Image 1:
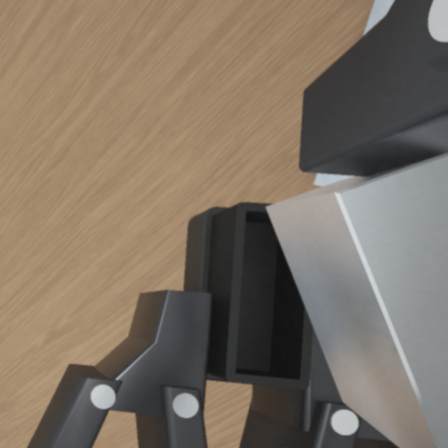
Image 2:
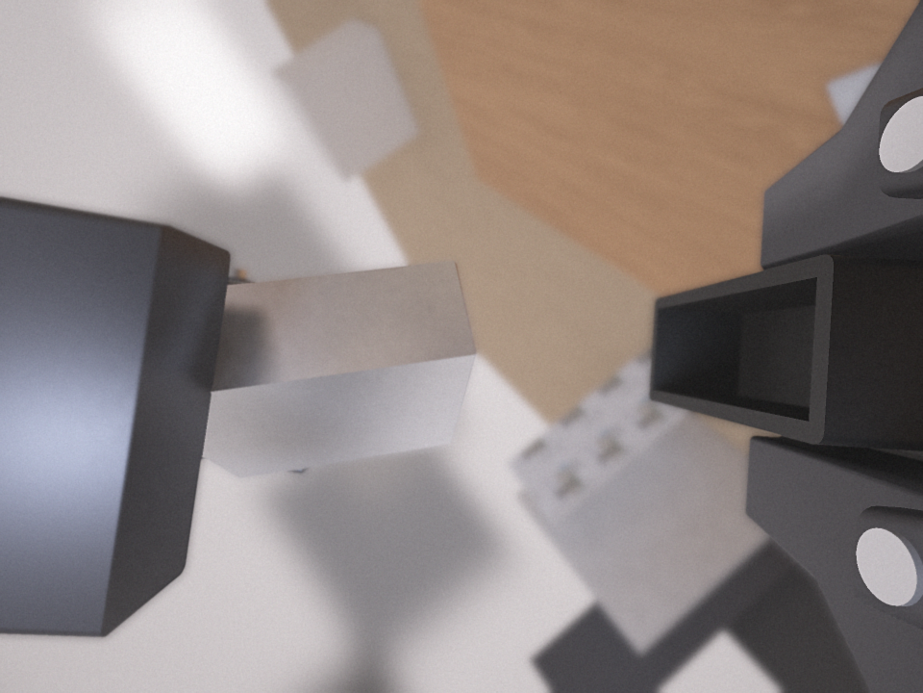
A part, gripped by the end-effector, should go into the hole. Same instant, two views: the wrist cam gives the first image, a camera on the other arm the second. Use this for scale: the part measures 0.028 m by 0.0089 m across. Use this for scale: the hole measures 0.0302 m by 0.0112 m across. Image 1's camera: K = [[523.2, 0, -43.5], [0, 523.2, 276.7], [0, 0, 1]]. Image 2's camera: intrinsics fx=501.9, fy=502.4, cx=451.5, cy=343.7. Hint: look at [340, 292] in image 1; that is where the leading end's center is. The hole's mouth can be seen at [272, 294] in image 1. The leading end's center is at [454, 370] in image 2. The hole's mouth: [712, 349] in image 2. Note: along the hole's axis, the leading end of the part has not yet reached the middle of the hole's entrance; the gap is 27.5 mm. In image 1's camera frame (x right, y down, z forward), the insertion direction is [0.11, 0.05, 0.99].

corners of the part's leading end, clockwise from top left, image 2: [457, 259], [478, 354], [452, 444], [440, 379]
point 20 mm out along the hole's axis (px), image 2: [526, 337]

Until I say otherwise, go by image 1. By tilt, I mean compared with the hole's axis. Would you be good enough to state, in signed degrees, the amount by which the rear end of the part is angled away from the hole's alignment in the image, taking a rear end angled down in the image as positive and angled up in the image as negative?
+7°

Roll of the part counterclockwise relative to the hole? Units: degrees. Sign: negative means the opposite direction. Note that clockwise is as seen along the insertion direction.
25

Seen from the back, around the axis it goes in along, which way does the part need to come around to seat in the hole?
Clockwise
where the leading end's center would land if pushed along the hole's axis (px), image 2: [712, 387]

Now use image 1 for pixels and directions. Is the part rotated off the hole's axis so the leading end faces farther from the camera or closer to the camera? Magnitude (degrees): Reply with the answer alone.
13 deg farther

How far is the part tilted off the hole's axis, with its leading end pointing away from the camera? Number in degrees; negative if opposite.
13
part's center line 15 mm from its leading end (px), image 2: [310, 391]
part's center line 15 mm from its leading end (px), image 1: [393, 307]
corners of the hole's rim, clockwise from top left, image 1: [246, 210], [310, 214], [300, 380], [235, 373]

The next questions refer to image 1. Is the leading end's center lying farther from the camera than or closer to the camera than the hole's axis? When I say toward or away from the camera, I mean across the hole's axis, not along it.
closer

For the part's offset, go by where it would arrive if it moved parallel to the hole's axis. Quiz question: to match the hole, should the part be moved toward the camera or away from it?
Away from it

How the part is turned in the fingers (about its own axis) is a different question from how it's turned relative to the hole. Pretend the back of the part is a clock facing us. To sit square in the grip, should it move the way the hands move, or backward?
It should move the way the hands move, 24°.

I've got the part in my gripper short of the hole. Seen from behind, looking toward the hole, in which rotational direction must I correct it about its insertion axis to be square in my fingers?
Clockwise
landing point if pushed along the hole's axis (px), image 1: [249, 295]
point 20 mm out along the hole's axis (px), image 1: [339, 292]

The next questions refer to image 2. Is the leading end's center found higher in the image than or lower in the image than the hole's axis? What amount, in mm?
4.1 mm lower

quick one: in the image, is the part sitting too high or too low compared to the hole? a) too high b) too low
b
